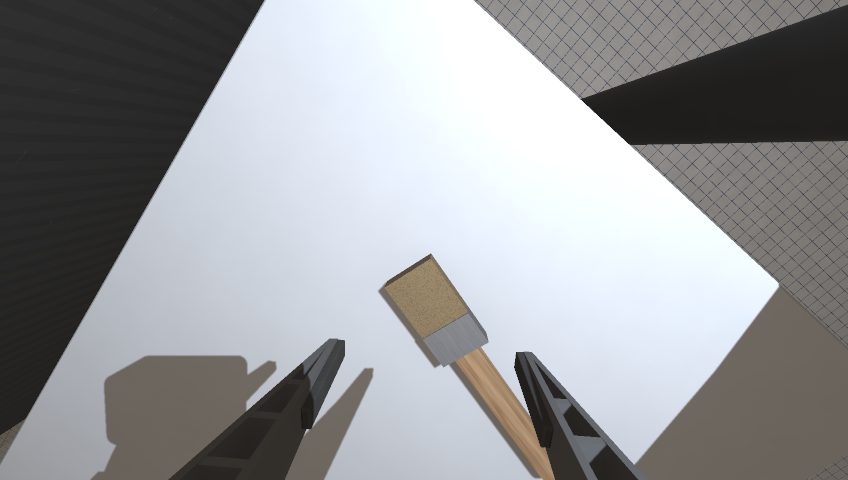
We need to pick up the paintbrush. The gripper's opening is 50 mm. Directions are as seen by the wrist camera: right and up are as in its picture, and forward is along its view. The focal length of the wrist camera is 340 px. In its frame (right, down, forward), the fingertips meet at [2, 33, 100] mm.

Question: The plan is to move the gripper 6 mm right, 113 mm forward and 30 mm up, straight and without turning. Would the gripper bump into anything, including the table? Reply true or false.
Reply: false

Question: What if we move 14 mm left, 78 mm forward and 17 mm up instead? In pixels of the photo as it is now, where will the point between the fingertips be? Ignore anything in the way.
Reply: [400, 270]

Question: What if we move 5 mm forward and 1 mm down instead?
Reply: [429, 350]
